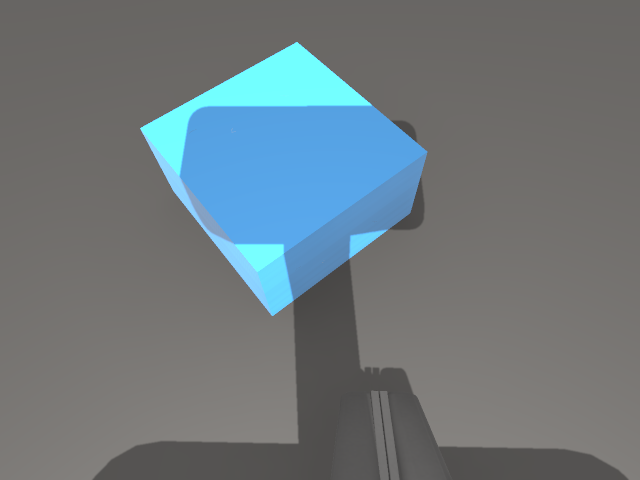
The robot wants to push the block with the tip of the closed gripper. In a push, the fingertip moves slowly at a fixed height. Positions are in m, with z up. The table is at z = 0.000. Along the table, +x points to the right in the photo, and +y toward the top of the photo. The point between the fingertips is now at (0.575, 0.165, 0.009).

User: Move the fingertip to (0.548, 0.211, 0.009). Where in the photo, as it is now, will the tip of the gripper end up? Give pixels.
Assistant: (266, 220)

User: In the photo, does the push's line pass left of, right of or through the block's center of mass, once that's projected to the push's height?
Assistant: Left of it

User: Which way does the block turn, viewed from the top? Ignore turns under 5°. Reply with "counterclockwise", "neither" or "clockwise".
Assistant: clockwise

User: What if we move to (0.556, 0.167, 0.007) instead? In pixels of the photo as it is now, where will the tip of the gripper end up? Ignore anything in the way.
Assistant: (293, 393)

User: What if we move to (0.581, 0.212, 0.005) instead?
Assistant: (385, 222)
